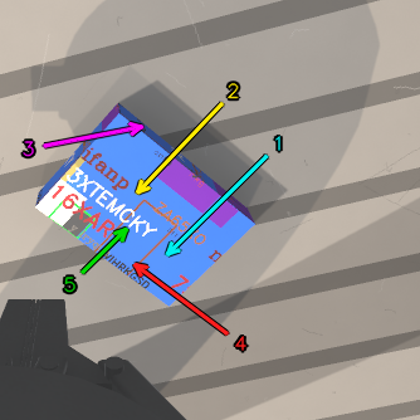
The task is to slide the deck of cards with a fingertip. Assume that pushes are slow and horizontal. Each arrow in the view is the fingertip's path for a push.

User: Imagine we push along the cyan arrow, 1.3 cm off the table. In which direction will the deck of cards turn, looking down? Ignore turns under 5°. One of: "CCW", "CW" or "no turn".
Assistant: CW
